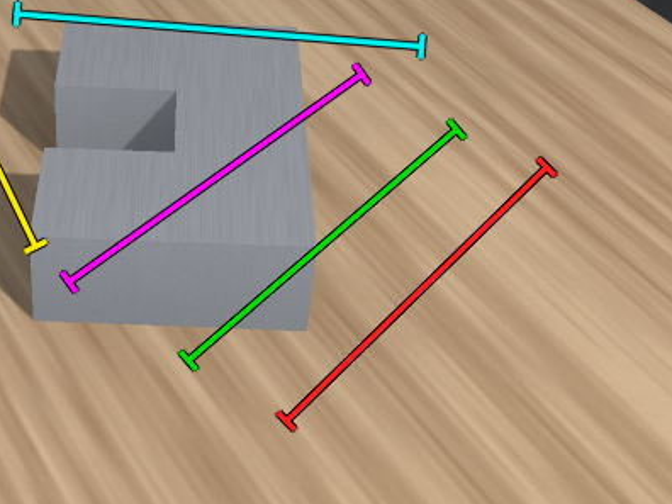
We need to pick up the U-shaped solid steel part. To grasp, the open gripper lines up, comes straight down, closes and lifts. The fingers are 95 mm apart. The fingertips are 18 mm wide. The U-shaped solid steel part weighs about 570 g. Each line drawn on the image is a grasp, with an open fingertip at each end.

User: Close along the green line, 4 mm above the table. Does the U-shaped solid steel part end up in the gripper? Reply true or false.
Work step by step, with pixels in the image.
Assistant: Open fingertips: [188, 360] and [456, 129]
Way in: clear.
The fingers overlap it by 17 mm from their tips.
They meet a corner or a slope.
That's too steep for friction to hold.
Answer: false
